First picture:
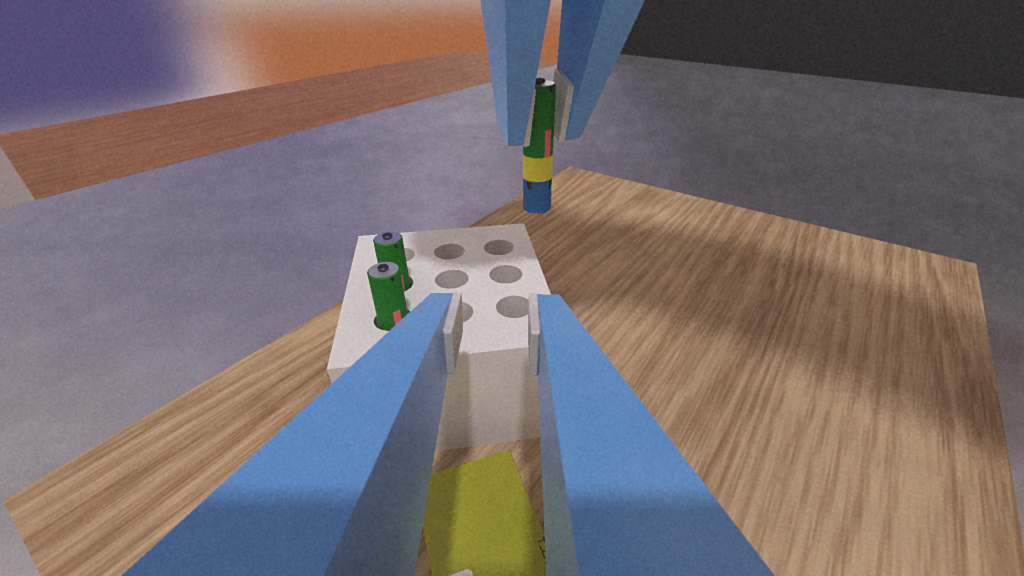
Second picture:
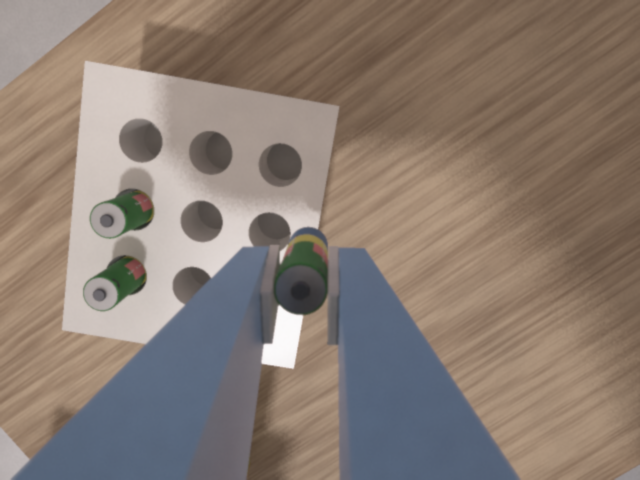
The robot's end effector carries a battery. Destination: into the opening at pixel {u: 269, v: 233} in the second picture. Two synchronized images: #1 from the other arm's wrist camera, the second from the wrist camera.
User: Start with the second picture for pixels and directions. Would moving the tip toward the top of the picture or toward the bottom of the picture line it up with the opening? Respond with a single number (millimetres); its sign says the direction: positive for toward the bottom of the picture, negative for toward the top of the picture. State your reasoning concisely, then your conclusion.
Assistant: Tip at [308, 245], opening at [269, 233]
Gap along the axis ≈ 25.8 mm
Pushed straight in, it lands at [311, 228]
Its miss has a component of 4.6 px toward the top of the picture
Scale that way ≈ 3.14 px/mm
Offset = 4.6 / 3.14 = 1.5 mm
=> 1.5
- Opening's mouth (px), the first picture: [505, 274]
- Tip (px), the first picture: [536, 208]
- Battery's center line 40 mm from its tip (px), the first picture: [539, 96]
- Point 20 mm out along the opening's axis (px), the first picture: [505, 229]
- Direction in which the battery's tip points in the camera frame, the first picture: [0.01, 0.83, 0.56]
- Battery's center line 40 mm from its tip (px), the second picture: [301, 284]
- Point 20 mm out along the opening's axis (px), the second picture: [262, 246]
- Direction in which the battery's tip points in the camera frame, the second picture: [0.01, -0.18, 0.98]
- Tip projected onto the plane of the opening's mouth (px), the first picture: [535, 266]
